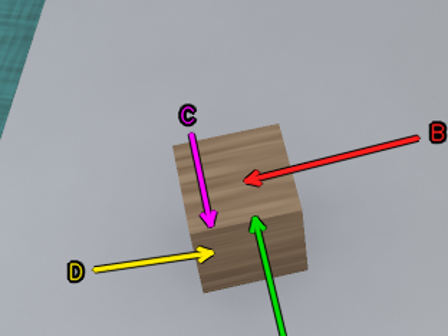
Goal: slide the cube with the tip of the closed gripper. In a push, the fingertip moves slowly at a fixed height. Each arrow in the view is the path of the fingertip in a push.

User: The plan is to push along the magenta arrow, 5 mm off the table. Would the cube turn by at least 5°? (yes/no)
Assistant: yes

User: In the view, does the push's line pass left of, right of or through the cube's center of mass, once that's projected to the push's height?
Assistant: Left of it

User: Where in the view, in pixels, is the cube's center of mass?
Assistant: [241, 208]

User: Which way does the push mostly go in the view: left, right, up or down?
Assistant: down

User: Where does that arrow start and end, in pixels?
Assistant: From [191, 134] to [210, 224]
